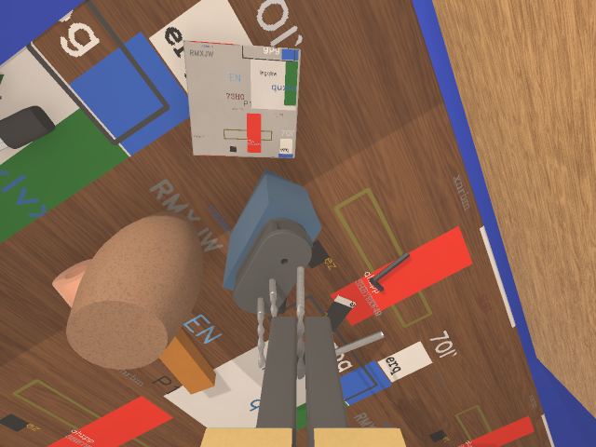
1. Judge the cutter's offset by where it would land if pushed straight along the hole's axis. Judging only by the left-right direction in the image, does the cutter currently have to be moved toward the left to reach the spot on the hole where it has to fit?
Yes
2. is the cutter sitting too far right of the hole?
yes
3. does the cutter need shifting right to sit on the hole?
no
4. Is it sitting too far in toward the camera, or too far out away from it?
Too far out away from it
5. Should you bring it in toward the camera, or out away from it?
In toward the camera
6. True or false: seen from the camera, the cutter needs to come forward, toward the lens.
True
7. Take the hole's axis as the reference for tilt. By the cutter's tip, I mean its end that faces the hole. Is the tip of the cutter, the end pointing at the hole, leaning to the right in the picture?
Yes
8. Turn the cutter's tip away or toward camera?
away
